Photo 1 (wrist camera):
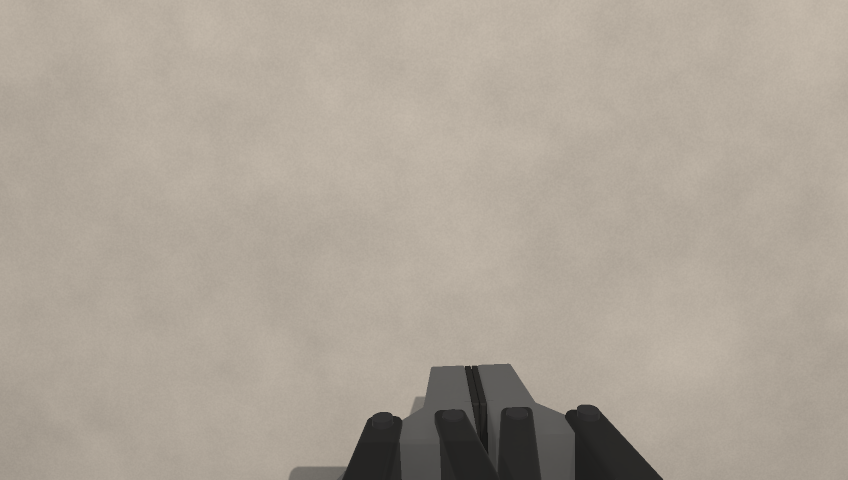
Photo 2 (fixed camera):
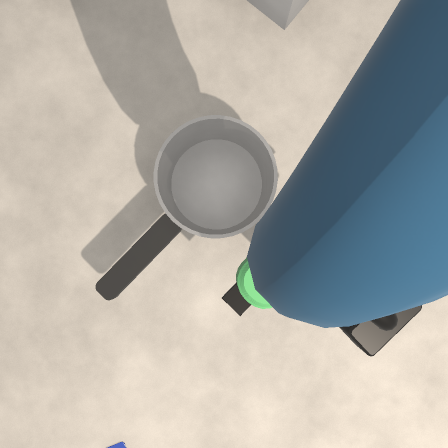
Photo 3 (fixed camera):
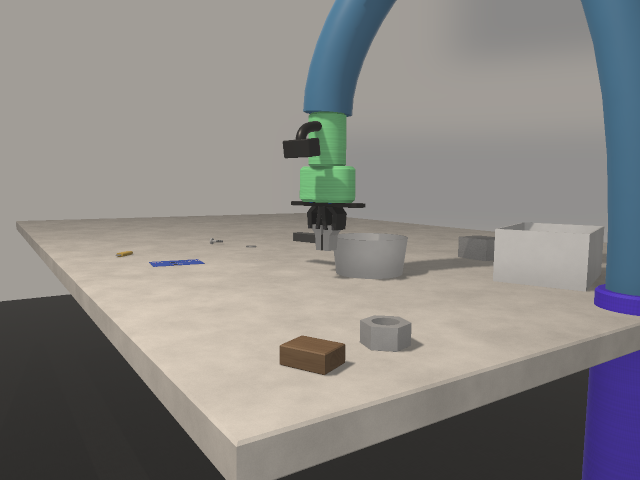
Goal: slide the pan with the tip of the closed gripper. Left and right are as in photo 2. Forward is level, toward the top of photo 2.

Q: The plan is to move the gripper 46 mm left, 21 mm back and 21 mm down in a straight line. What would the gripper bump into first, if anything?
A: Nothing
